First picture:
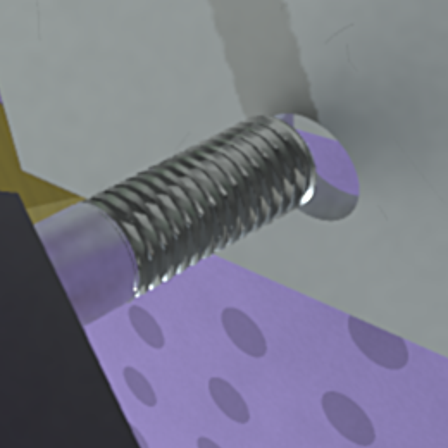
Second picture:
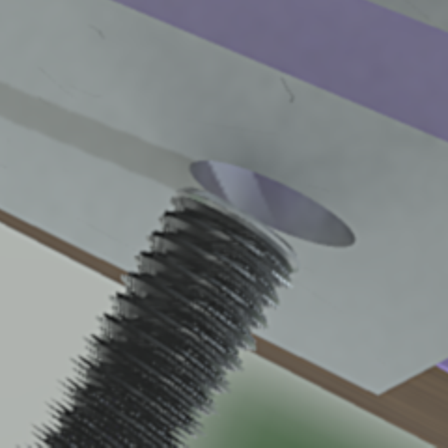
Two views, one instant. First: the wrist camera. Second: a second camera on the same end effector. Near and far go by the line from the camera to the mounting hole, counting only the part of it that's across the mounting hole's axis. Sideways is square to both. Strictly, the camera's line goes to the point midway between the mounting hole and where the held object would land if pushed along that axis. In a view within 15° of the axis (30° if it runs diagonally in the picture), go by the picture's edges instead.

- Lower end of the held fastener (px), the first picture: (277, 160)
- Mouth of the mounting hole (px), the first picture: (306, 167)
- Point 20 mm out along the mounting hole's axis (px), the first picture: (117, 299)
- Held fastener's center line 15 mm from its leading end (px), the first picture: (133, 235)
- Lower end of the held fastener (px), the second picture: (238, 226)
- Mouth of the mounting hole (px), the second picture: (270, 204)
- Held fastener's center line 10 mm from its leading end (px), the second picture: (142, 387)
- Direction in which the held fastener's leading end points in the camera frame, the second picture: [0.55, -0.78, 0.30]
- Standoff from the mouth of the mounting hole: 1 mm
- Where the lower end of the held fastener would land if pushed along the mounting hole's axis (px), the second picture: (249, 202)
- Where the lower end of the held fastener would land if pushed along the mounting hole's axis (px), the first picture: (290, 151)
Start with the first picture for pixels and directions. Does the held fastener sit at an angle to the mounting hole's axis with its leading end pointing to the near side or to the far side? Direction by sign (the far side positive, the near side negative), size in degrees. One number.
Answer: 4
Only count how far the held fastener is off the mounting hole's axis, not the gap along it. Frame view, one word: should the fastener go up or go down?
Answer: down
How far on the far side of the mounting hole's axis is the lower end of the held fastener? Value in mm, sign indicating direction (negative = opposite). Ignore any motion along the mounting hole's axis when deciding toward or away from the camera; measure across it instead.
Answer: 0
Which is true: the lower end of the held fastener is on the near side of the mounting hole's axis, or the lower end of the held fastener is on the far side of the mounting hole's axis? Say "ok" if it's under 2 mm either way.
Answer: ok
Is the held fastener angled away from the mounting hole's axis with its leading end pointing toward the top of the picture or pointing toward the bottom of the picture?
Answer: Down
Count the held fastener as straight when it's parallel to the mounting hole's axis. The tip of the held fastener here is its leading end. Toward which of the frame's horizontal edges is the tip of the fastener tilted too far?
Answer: Toward the bottom edge
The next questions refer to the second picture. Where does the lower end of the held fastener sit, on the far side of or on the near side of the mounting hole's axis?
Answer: Far side
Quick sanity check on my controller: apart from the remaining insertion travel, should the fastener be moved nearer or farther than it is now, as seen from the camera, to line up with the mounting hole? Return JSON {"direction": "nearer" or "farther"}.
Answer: {"direction": "nearer"}
